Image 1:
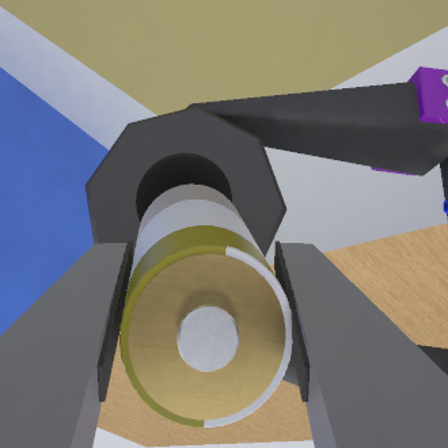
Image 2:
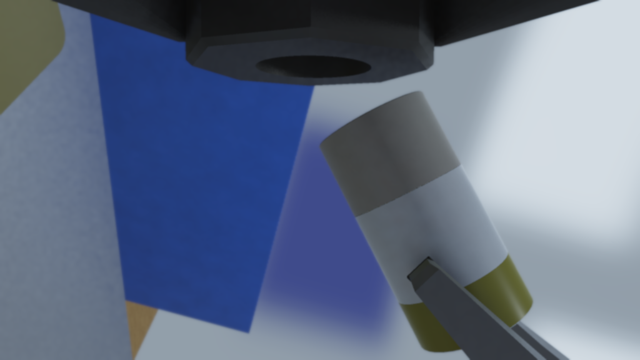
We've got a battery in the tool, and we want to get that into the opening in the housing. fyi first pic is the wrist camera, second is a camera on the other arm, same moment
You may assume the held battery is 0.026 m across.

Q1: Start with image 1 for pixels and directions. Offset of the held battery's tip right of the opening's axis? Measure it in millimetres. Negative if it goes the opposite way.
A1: 2.5

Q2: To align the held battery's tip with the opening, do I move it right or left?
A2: Left

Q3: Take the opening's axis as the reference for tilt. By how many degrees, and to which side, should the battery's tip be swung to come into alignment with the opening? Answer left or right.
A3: 4 degrees, right

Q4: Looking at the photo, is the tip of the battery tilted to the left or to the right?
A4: To the left.

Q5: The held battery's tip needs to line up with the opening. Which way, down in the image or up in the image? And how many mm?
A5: 13.2 mm up

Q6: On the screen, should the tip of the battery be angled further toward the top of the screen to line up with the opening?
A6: No
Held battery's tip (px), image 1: [191, 237]
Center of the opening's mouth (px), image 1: [184, 198]
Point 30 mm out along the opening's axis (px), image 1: [179, 159]
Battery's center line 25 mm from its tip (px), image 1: [197, 274]
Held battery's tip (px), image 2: [369, 119]
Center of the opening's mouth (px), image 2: [313, 68]
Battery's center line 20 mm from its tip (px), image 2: [410, 198]
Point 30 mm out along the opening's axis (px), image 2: [311, 196]
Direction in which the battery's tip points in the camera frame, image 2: [-0.45, -0.89, 0.07]
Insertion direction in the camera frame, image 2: [0.01, -1.00, -0.05]
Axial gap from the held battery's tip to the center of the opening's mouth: 12.0 mm
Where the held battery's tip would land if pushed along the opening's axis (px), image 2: [370, 65]
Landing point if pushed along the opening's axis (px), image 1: [192, 248]
